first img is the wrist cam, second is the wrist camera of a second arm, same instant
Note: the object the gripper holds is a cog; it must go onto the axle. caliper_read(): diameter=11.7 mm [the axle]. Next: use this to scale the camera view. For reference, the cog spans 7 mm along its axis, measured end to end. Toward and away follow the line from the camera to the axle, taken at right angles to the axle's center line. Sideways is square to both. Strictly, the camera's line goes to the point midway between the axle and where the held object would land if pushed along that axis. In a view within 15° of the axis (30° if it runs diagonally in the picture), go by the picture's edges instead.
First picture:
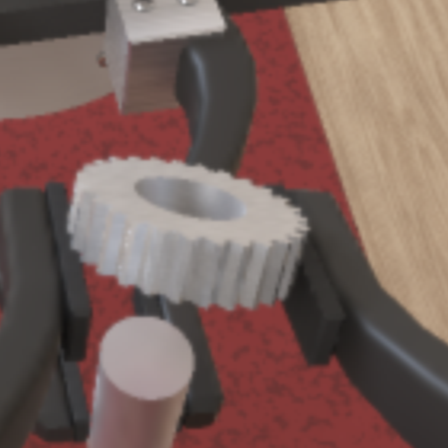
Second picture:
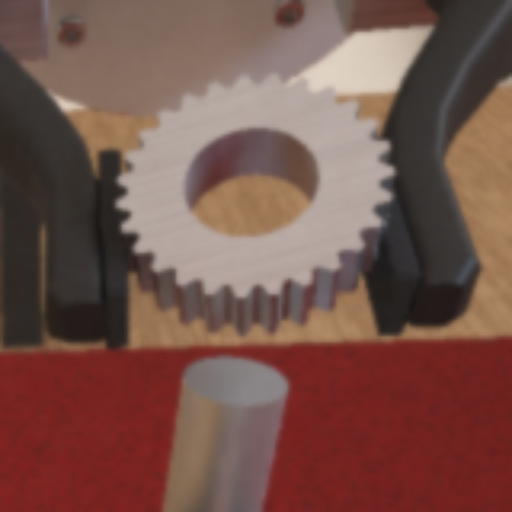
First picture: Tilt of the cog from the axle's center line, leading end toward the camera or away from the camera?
Toward

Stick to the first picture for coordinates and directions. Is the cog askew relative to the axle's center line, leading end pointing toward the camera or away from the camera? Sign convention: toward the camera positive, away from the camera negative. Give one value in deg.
37

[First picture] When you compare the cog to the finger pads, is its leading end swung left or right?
Left

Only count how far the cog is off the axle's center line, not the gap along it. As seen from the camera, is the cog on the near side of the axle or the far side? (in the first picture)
far
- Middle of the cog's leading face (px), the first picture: (175, 256)
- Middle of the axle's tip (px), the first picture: (146, 356)
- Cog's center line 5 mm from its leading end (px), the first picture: (185, 217)
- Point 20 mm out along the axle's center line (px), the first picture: (162, 281)
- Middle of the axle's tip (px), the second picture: (235, 380)
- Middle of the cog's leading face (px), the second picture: (250, 226)
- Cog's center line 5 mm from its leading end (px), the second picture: (250, 197)
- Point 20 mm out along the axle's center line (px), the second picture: (266, 212)
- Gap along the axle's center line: 20 mm
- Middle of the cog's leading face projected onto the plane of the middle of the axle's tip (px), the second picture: (220, 394)
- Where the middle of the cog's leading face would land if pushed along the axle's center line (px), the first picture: (159, 332)

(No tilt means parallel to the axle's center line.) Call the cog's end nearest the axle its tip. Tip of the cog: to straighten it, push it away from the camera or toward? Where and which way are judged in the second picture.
Toward

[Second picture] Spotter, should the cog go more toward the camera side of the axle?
No
